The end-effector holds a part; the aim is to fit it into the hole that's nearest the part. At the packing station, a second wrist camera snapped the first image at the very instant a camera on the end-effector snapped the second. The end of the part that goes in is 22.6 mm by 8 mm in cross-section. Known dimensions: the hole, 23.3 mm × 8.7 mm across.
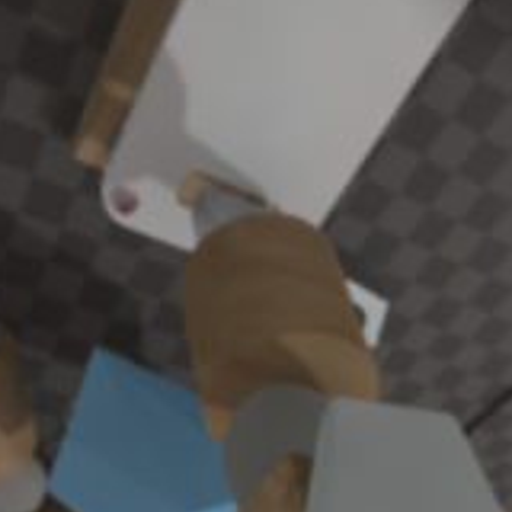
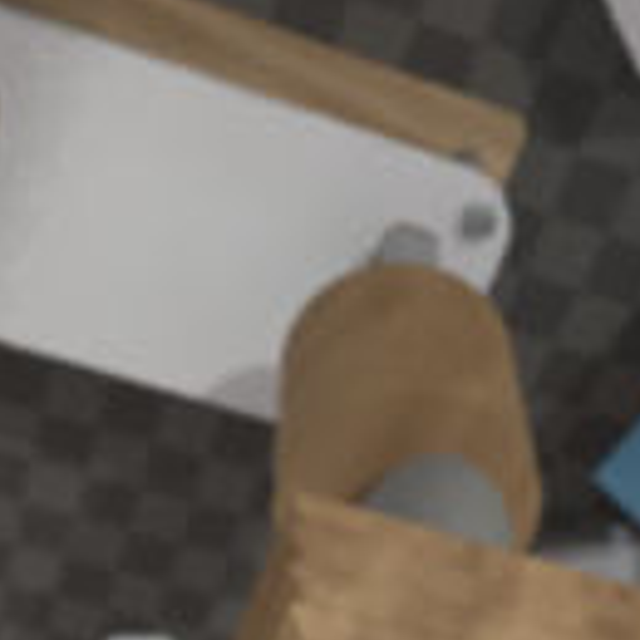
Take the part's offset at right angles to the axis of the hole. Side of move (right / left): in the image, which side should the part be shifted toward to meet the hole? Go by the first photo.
Left
